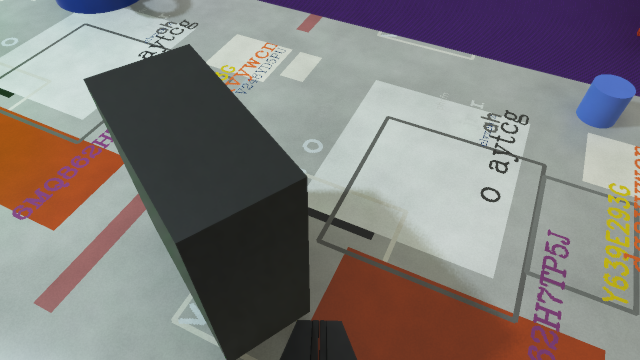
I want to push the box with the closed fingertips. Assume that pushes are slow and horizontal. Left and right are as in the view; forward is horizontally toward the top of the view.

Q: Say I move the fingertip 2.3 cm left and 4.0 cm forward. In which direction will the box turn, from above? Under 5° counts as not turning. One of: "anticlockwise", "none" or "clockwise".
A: none

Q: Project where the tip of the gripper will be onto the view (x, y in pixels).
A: (252, 229)
